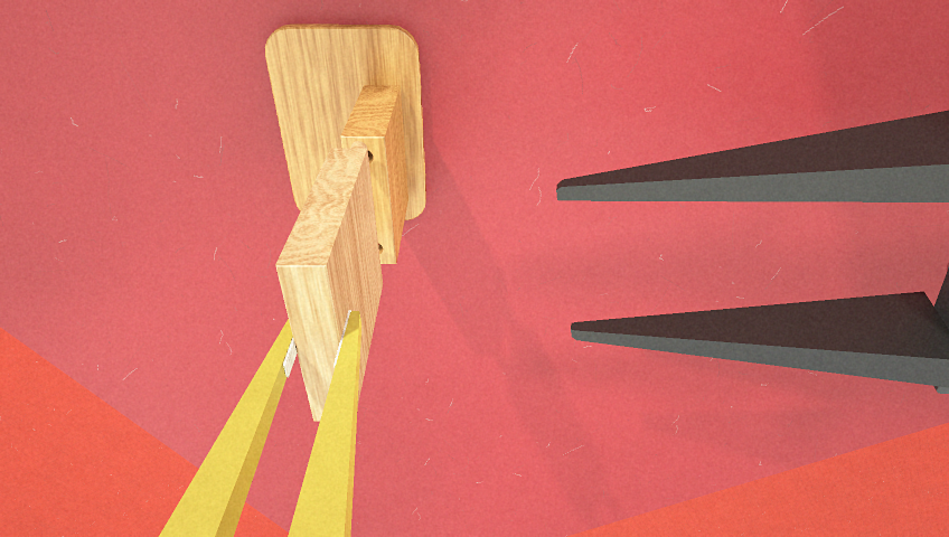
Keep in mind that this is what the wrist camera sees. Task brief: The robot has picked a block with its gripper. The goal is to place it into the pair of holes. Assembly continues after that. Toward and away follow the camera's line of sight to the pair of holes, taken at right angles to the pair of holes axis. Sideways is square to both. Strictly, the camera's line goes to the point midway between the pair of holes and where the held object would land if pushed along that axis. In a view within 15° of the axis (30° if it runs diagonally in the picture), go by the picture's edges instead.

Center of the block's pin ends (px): [365, 198]
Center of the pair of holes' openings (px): [370, 205]
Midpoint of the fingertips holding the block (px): [328, 315]
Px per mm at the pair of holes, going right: 2.9
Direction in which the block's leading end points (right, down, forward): [0.00, -0.59, 0.81]
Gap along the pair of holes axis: 5.0 mm
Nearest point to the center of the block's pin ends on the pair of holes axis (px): [368, 212]
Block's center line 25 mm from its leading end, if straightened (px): [353, 238]
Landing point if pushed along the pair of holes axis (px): [368, 191]

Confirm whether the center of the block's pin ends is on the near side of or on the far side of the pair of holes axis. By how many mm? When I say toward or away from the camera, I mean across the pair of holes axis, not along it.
Near side, 5.1 mm
